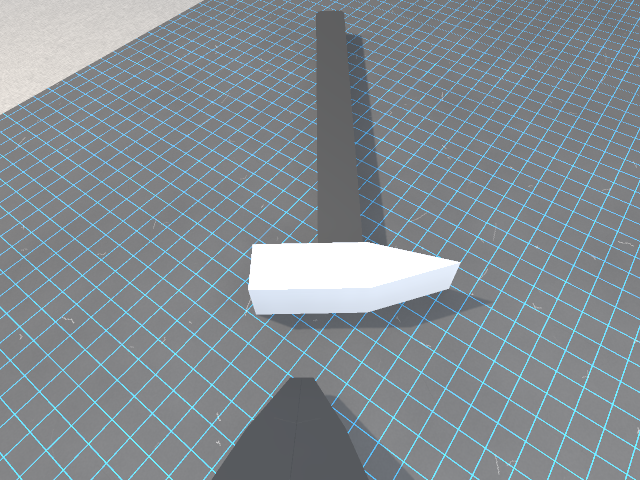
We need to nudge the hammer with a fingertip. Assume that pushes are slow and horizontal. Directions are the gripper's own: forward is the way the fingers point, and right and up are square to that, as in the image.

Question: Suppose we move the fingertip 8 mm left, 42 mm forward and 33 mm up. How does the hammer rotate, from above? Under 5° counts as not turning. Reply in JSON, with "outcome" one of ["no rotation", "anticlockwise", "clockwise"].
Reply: {"outcome": "clockwise"}

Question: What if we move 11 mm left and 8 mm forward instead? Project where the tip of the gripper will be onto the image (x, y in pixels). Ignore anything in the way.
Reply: (275, 370)
